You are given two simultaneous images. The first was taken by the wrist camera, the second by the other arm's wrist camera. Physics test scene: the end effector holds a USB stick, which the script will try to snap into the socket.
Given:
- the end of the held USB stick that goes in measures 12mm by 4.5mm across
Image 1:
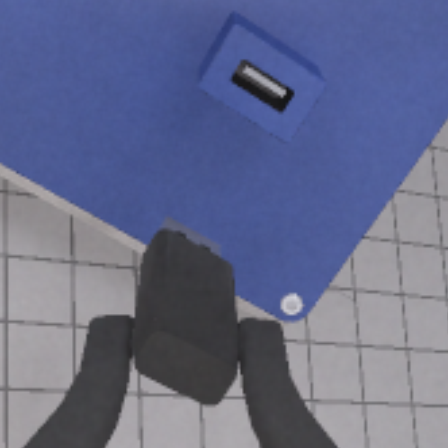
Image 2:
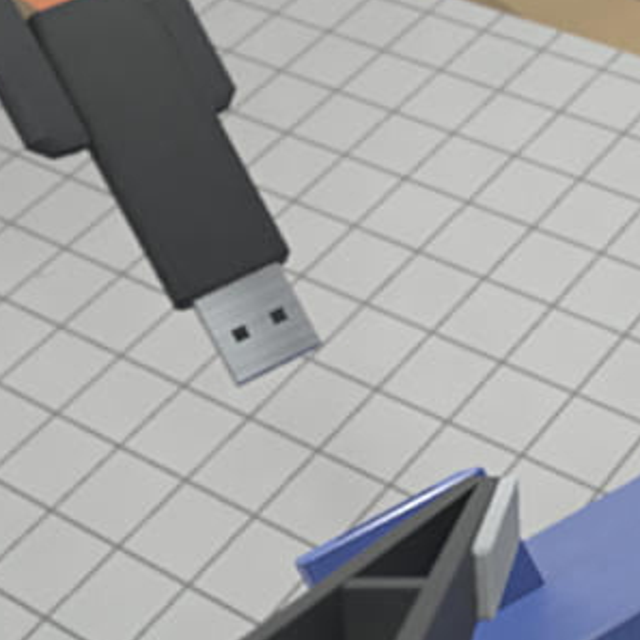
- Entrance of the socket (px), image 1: (262, 86)
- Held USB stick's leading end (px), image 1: (188, 239)
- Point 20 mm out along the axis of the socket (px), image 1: (269, 112)
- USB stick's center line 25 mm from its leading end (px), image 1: (187, 293)
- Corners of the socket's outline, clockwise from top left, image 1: (243, 57), (295, 92), (281, 114), (229, 80)
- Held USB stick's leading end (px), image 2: (279, 366)
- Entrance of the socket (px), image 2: (385, 513)
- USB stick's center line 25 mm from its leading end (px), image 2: (185, 194)
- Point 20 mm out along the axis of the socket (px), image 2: (301, 357)
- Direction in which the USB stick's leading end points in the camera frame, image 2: [0.46, 0.88, 0.09]
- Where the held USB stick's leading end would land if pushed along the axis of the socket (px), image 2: (361, 515)
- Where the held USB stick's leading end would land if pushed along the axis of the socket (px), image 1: (188, 201)
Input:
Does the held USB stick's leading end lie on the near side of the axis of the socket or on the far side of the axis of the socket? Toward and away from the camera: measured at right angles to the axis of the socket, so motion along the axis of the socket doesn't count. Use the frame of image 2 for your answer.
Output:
Far side
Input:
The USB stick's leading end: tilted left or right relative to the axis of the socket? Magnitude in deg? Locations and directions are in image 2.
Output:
0 degrees
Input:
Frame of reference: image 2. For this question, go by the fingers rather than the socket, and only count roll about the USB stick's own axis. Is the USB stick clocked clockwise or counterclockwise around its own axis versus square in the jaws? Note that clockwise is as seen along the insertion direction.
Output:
Clockwise
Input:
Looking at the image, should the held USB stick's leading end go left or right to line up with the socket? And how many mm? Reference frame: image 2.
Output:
Right, 3 mm
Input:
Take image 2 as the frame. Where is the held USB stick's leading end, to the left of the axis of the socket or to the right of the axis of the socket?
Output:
Left
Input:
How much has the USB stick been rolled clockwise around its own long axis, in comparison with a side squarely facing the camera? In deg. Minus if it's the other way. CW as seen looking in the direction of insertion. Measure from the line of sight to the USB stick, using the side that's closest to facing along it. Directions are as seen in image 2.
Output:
-7
